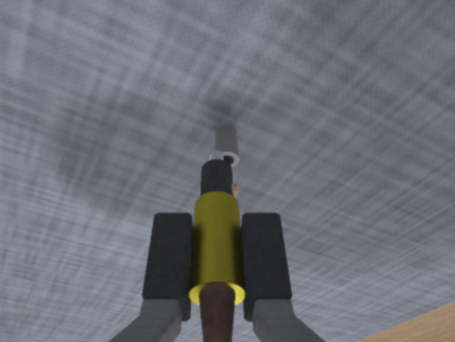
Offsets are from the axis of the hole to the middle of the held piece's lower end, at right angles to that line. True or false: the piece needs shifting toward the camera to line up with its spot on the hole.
False

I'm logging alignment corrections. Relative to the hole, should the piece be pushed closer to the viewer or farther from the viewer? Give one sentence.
It should be pushed farther from the viewer.

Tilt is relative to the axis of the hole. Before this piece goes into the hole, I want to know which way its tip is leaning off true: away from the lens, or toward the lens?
Away from the lens

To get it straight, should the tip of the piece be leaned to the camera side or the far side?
Lean it 3° to the camera side.

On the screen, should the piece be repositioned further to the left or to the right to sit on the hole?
It should be repositioned further to the right.

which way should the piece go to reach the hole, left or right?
right
